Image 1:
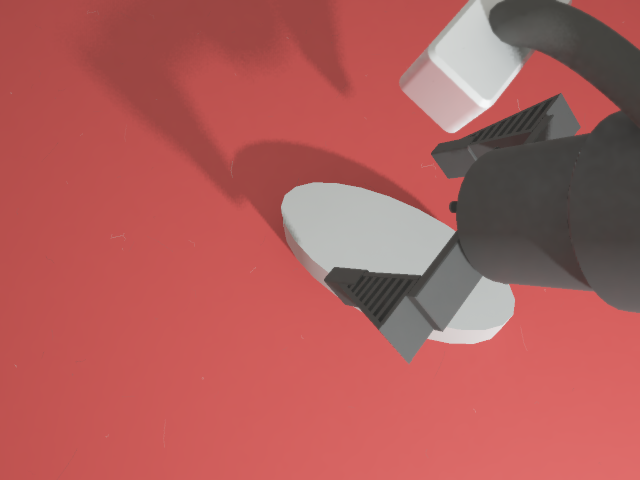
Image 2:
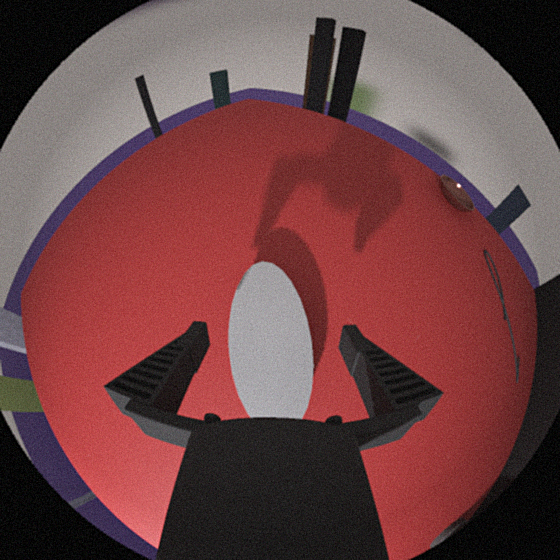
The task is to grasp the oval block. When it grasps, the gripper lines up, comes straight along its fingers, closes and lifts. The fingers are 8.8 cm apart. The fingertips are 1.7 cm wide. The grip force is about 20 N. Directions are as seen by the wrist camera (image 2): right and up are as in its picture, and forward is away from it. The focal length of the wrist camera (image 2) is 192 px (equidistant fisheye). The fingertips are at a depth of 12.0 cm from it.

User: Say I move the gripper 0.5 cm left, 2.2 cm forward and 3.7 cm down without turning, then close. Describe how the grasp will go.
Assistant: It's held firmly, and lifts cleanly.
